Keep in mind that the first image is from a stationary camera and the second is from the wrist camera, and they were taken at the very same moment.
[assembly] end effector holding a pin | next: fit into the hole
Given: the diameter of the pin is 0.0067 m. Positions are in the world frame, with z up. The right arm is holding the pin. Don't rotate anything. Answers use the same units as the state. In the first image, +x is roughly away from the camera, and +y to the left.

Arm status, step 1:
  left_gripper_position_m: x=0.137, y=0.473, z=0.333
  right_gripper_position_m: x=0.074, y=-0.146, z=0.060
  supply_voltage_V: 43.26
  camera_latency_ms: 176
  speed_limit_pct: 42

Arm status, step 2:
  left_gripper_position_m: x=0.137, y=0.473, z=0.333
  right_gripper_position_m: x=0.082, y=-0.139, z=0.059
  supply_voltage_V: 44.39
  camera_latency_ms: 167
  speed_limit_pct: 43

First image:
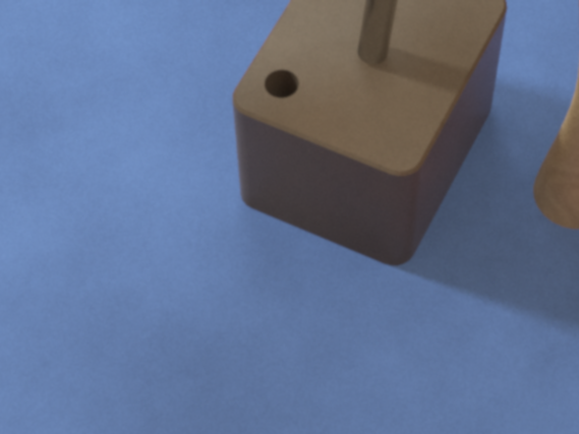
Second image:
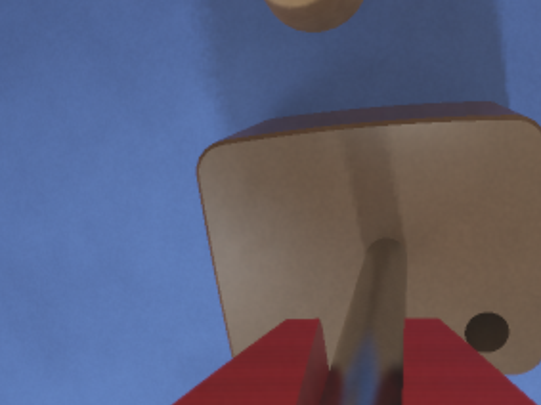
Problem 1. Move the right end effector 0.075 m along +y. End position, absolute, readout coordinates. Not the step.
x=0.082, y=-0.064, z=0.059
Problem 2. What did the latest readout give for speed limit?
43%
